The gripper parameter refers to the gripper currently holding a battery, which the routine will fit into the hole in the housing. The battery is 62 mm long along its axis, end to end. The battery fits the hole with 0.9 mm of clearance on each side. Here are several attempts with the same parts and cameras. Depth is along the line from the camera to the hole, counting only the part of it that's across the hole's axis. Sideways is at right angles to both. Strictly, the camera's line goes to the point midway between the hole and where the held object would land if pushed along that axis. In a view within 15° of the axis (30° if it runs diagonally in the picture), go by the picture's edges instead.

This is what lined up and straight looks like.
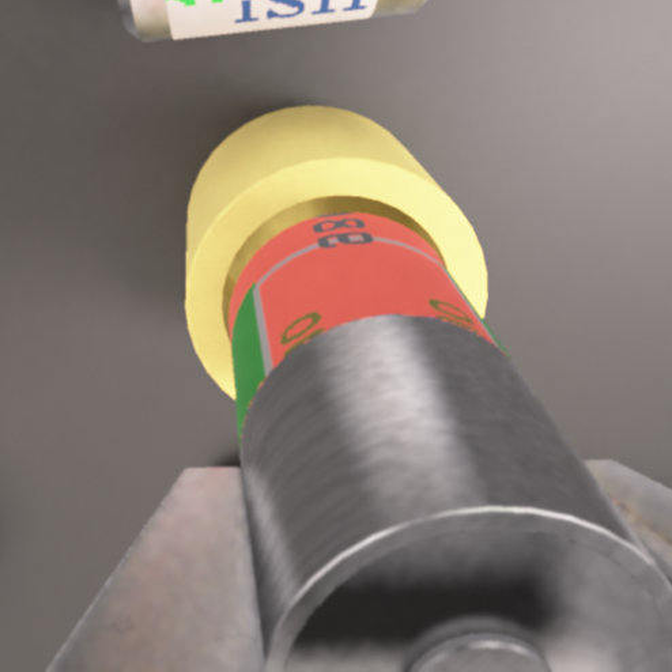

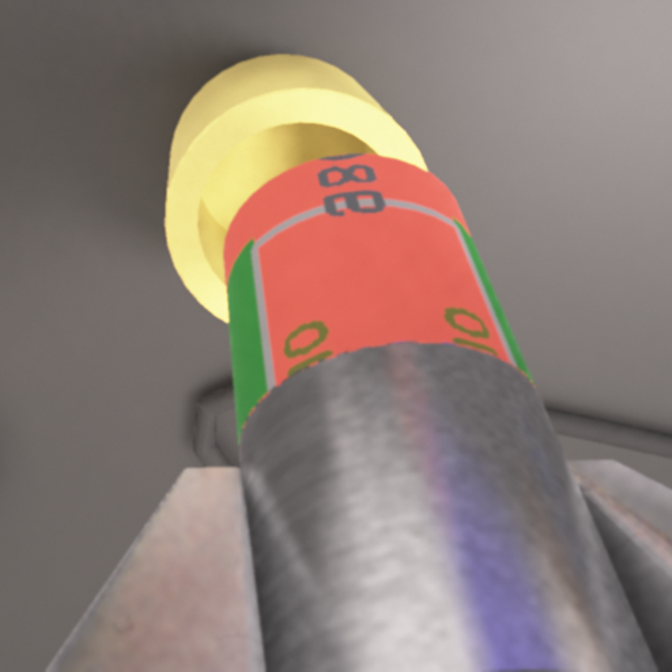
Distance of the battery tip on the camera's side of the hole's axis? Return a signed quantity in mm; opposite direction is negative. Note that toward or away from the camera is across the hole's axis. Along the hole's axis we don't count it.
4.4
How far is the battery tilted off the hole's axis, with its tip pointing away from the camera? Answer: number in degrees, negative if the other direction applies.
-20
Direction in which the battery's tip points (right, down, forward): [-0.03, -0.62, 0.78]

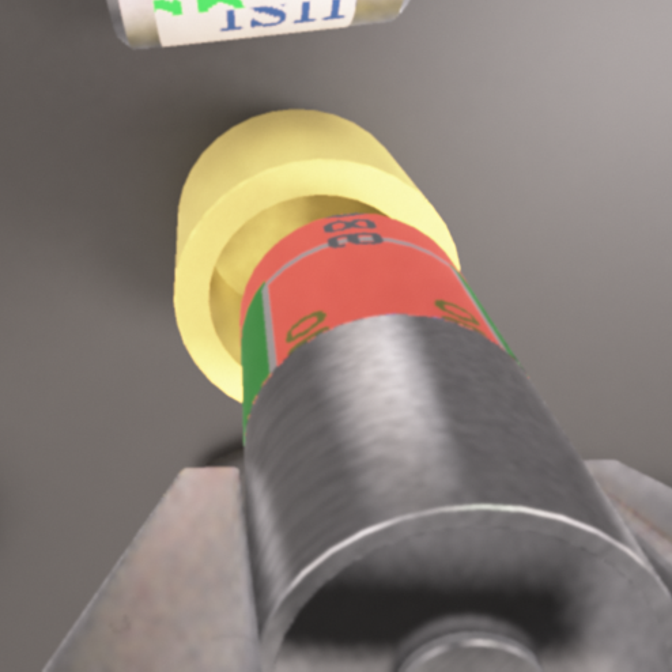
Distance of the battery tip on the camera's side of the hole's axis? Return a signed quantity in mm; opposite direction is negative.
0.6
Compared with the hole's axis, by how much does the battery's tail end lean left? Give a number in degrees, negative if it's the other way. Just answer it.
2
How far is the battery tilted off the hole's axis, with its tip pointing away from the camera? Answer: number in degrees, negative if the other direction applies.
1
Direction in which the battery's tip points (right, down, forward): [0.04, -0.31, 0.95]

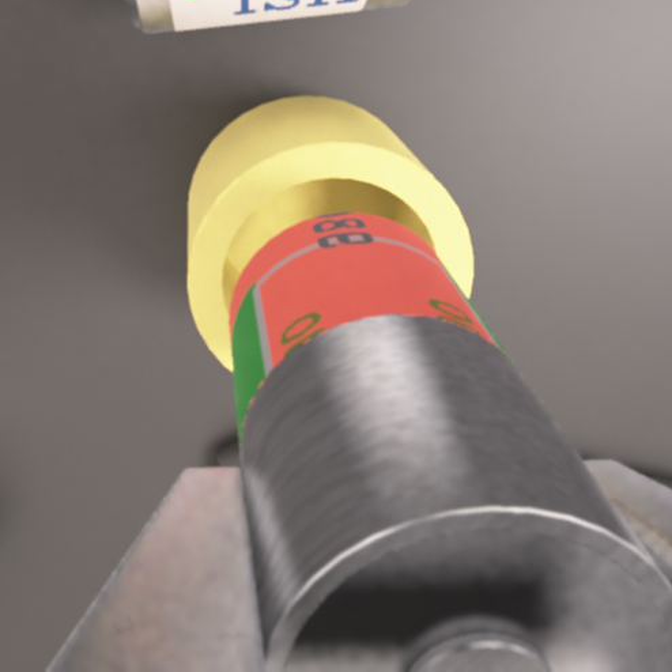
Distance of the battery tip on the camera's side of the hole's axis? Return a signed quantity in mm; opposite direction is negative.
-0.2
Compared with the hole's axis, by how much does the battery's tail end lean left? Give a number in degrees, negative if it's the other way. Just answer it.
0
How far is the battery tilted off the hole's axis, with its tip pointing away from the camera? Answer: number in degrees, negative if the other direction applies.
0
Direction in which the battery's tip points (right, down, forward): [0.00, -0.31, 0.95]

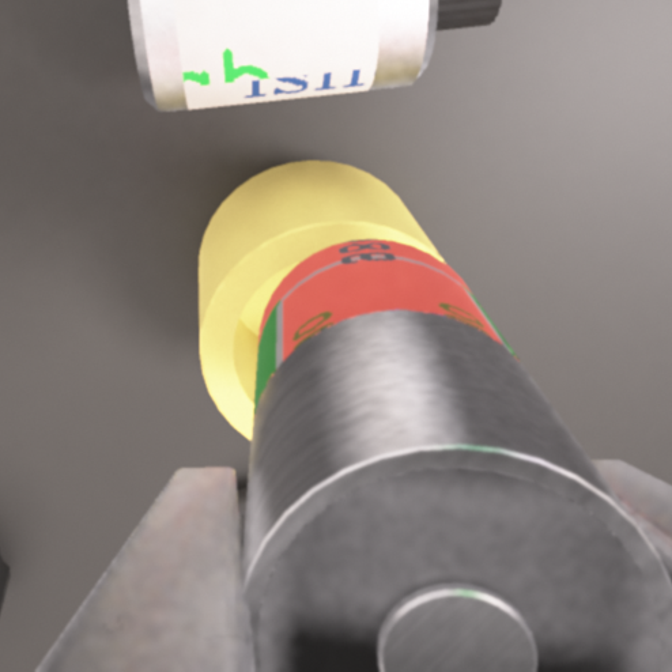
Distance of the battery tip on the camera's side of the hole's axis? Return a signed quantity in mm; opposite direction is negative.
7.3
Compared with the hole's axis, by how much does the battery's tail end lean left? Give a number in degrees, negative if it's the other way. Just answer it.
3
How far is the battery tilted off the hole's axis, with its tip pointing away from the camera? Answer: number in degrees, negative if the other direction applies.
9
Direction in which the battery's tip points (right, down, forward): [0.11, -0.18, 0.98]
